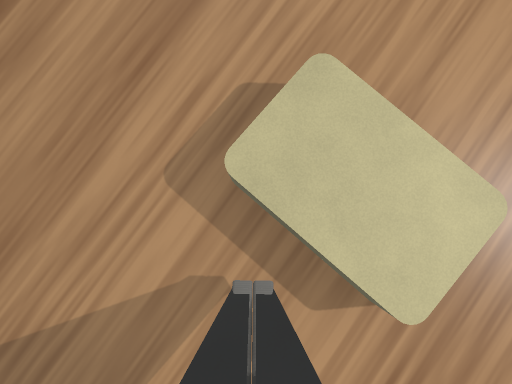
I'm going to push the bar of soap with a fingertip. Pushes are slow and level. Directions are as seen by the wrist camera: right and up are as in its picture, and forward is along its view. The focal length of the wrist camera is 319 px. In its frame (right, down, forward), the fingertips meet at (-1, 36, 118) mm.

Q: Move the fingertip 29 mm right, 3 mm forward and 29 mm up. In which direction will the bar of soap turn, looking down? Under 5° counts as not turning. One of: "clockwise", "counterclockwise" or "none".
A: none

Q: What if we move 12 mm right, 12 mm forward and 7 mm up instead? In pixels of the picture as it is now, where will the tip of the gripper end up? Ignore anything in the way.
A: (283, 262)

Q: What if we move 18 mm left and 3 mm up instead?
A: (204, 278)

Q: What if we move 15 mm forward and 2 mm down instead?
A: (253, 281)
